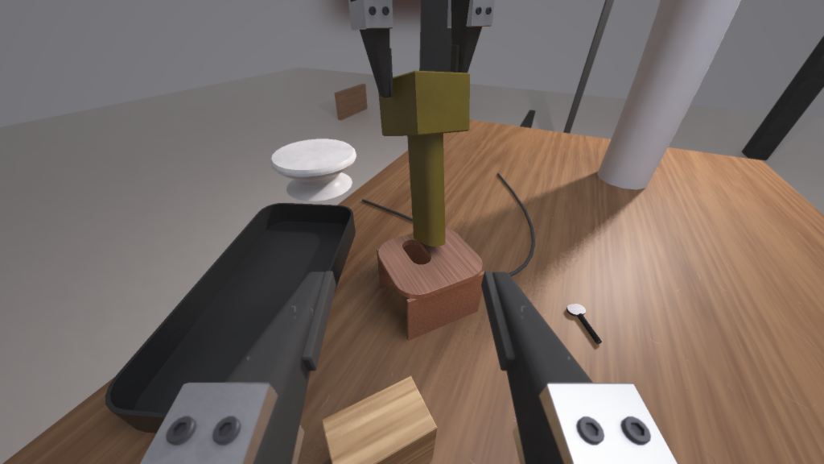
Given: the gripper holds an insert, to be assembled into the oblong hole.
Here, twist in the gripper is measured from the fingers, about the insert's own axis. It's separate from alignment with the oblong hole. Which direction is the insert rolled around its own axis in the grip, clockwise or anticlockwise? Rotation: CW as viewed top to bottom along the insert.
Anticlockwise

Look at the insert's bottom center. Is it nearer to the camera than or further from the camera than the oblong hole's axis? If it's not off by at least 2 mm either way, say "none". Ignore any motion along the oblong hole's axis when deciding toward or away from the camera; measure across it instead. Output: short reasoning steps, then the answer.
Bottom at [429, 239], oblong hole at [416, 251]
Gap along the axis ≈ 7.8 mm
Pushed straight in, it lands at [428, 246]
Its miss has a component of 5.4 px further from the camera
Scale that way ≈ 0.74 px/mm
Offset = 5.4 / 0.74 = 7.3 mm
=> Further

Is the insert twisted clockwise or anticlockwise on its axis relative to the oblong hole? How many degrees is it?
10° anticlockwise

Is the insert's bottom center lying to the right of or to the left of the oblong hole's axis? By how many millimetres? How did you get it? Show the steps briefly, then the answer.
Bottom at [429, 239], oblong hole at [416, 251]
Gap along the axis ≈ 7.8 mm
Pushed straight in, it lands at [428, 246]
Its miss has a component of 12.1 px to the right
Scale that way ≈ 1.13 px/mm
Offset = 12.1 / 1.13 = 10.7 mm
=> 10.7 mm right

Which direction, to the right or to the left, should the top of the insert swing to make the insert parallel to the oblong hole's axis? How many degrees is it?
5° right

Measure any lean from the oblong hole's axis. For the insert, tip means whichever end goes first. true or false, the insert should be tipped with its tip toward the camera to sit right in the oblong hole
false

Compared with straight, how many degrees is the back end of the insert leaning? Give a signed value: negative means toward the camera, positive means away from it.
+17°
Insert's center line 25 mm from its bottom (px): [427, 212]
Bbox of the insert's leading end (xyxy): [413, 233, 445, 246]
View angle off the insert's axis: 68°
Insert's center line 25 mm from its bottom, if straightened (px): [430, 216]
